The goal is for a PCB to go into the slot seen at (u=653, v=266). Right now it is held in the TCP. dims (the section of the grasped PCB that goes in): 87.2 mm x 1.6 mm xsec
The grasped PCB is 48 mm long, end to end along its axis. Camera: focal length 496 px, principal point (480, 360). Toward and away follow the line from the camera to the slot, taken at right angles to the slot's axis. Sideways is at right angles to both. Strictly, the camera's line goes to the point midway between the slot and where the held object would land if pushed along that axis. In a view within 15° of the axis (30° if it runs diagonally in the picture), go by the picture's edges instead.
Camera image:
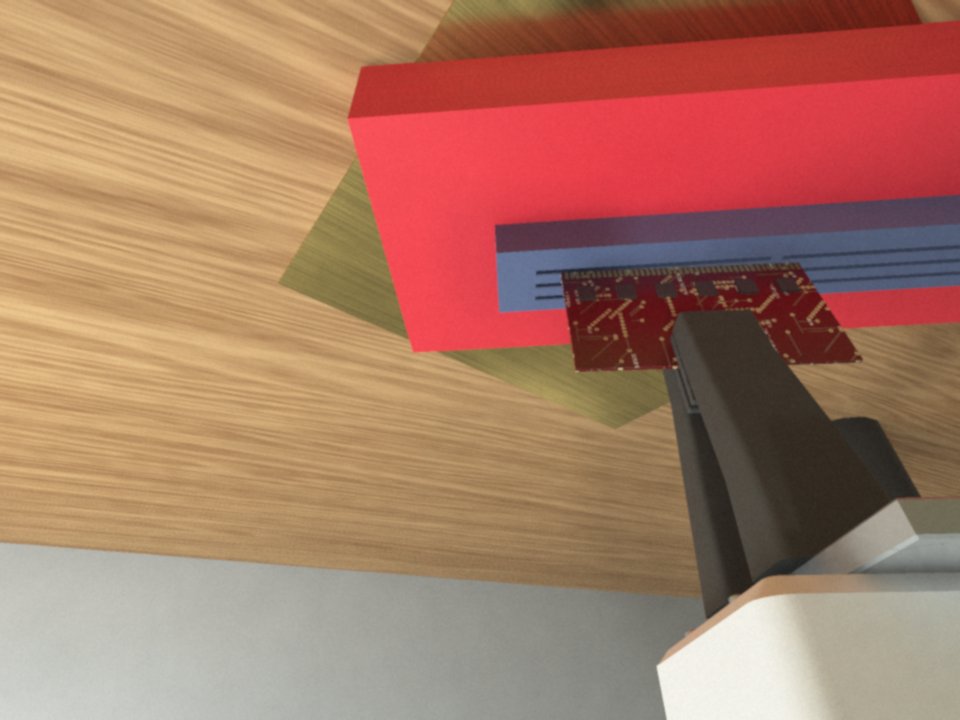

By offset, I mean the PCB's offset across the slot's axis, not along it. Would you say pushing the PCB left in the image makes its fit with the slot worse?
No
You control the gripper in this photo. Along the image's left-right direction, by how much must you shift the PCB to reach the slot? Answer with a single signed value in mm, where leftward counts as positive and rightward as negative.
+7.6 mm
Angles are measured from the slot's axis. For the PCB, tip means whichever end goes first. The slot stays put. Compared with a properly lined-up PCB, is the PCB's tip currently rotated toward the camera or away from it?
The tip is rotated 5° away from the camera.
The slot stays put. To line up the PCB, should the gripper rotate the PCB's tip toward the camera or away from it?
Rotate the tip 5° toward the camera.
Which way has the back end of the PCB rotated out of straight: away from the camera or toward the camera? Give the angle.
Toward the camera, 5°
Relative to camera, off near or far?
Far
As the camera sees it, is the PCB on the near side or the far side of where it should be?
the far side
